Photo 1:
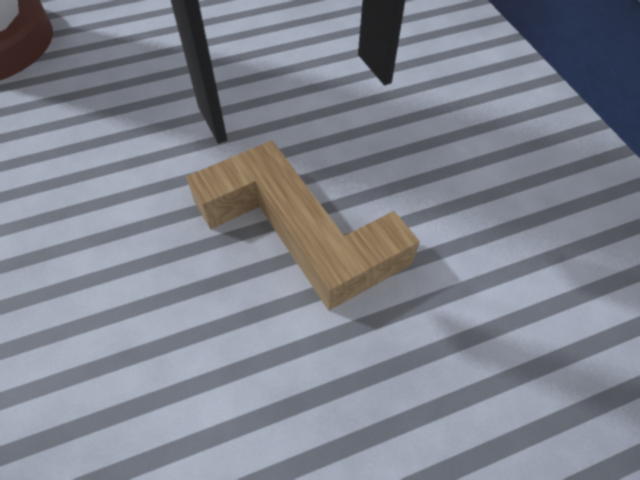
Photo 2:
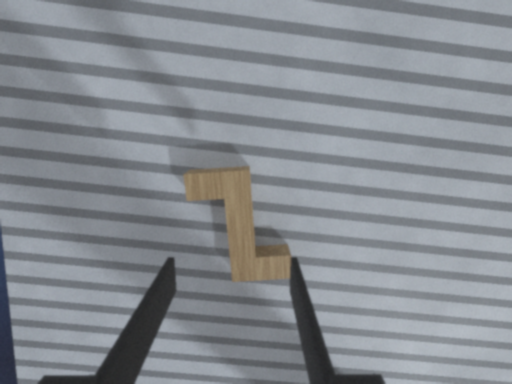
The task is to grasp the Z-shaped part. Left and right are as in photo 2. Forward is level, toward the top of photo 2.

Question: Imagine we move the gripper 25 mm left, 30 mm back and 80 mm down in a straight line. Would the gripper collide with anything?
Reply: Yes.
